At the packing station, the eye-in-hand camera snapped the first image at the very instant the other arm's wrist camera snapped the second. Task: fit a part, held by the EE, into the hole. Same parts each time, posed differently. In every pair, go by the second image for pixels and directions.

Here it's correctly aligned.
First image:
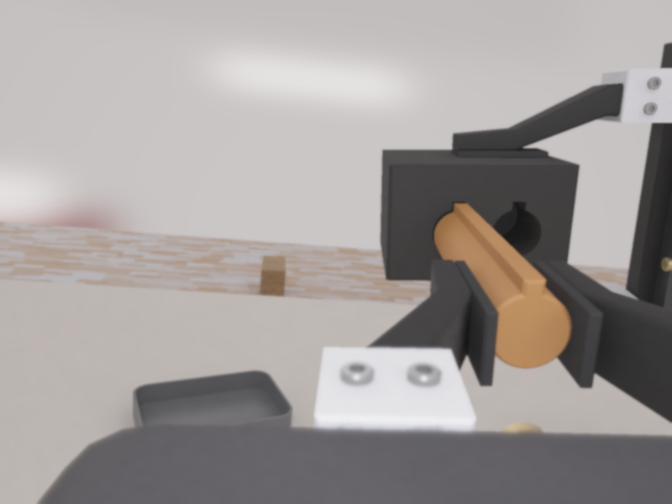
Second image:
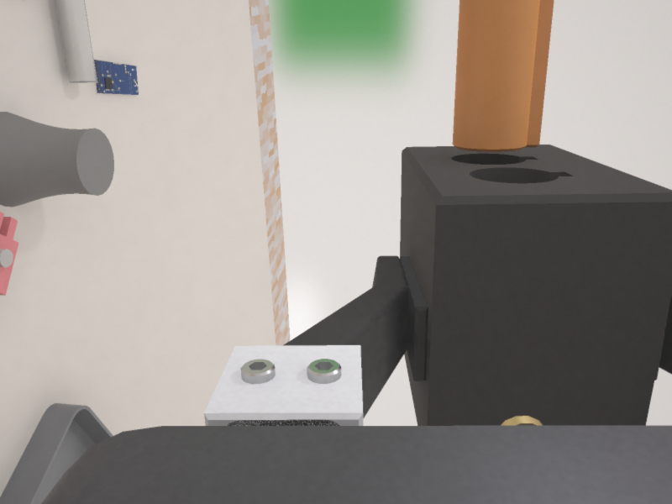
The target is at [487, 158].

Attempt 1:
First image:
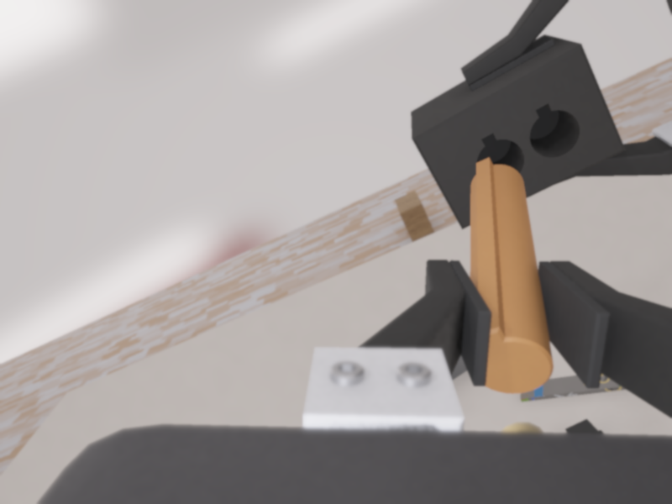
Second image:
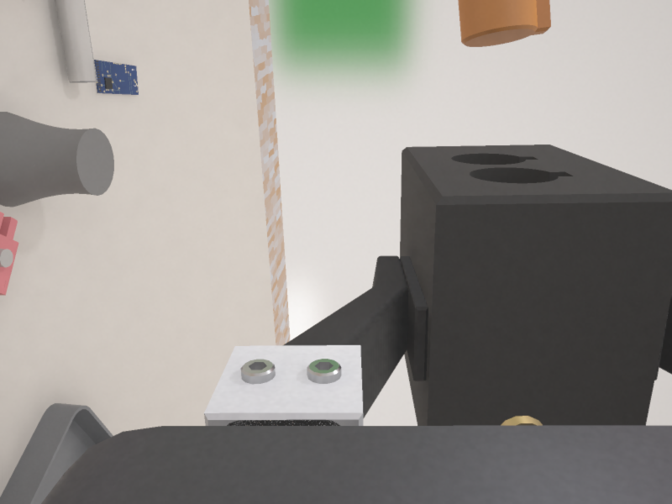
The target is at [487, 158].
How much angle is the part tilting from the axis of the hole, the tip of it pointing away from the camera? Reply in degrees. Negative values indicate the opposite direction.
-8
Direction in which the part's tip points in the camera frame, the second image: [0.12, 0.98, 0.15]

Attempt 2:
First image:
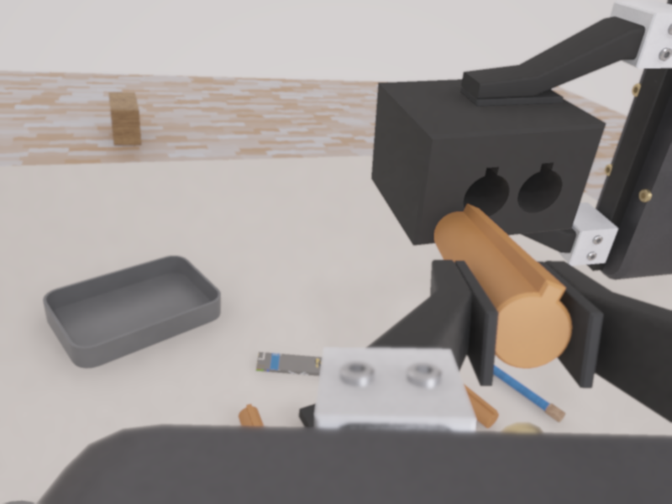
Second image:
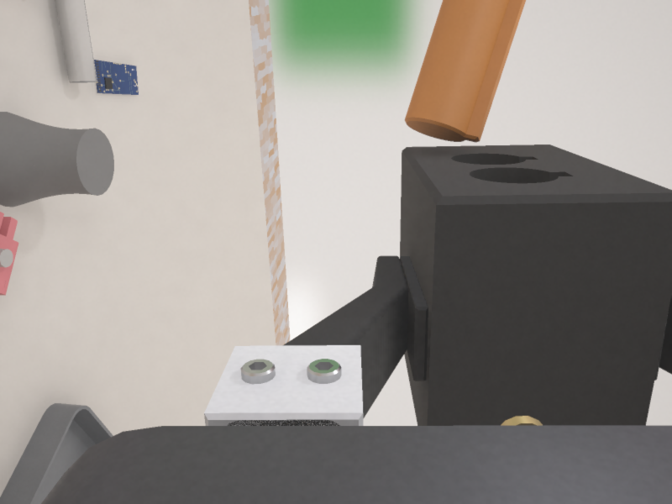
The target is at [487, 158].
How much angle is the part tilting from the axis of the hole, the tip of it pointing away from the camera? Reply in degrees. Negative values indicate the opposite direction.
-19
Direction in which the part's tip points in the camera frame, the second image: [-0.30, 0.95, 0.06]

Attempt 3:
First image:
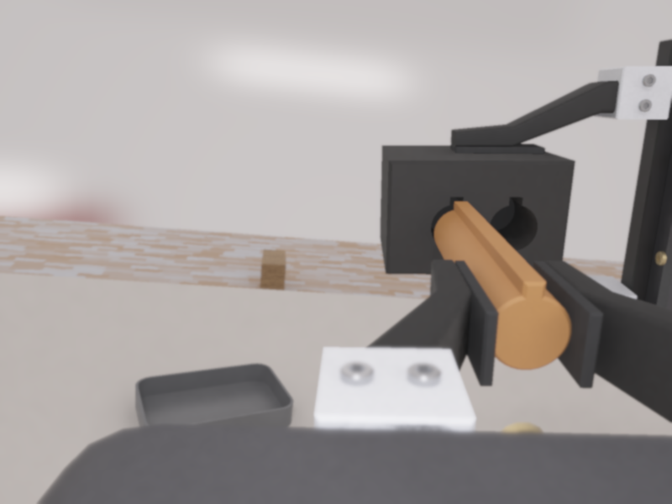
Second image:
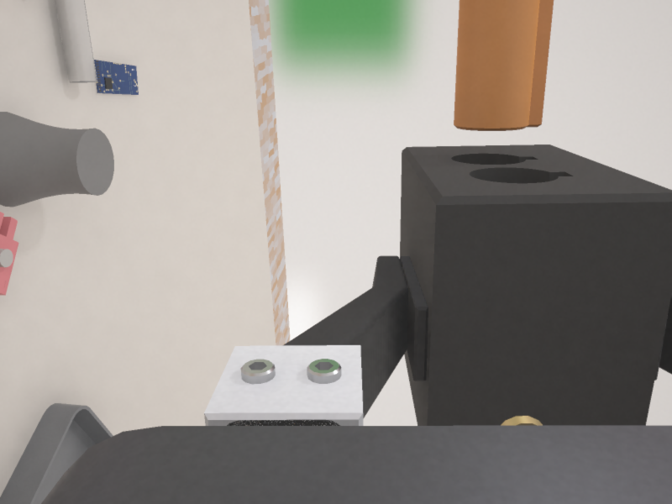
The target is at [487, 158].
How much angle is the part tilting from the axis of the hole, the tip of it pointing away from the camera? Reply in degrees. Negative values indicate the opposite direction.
0
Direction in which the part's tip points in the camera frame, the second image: [0.02, 0.95, 0.32]

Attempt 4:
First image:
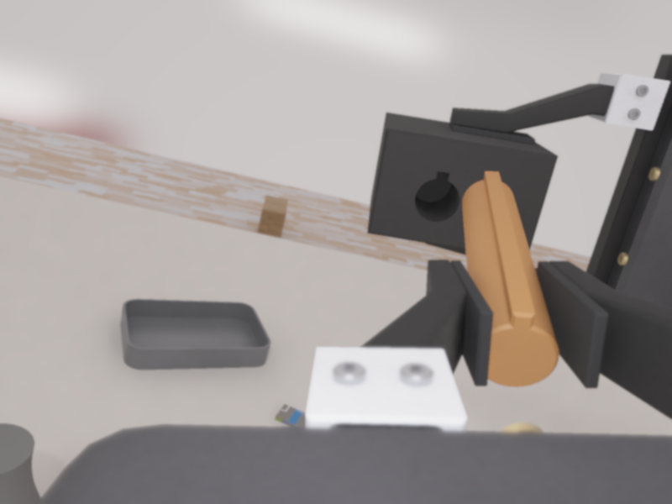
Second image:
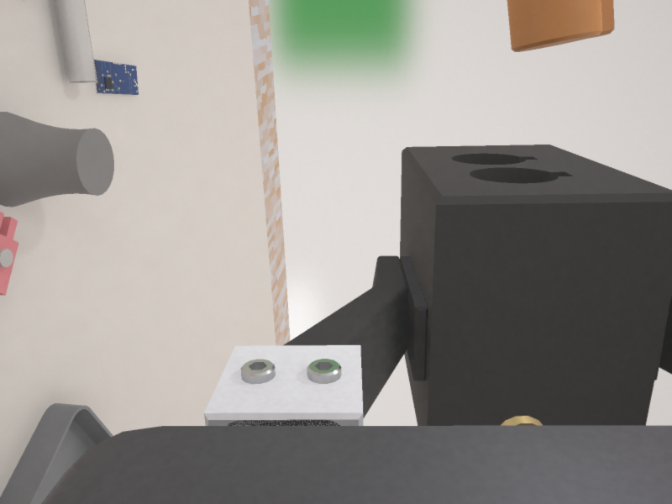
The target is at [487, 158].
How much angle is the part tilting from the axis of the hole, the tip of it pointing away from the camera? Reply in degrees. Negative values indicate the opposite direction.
-1
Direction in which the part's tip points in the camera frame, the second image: [0.18, 0.95, 0.25]
